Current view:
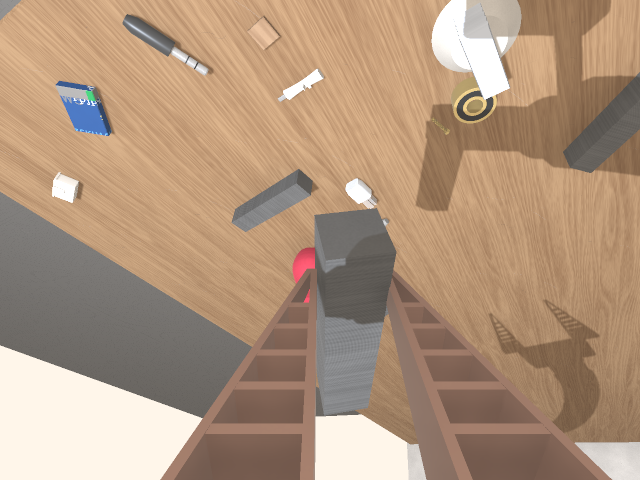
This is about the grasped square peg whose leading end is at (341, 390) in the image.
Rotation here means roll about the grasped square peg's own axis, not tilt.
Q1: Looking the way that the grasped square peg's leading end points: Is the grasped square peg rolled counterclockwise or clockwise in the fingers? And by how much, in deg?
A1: counterclockwise, 9.7°
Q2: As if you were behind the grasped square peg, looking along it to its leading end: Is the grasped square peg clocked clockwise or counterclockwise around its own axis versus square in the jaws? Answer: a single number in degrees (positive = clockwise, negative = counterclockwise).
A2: -9.7
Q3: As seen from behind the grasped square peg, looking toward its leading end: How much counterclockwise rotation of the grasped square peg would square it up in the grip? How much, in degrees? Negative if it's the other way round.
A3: -9.7
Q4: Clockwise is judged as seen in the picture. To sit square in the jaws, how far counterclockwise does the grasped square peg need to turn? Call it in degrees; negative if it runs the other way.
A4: -9.7
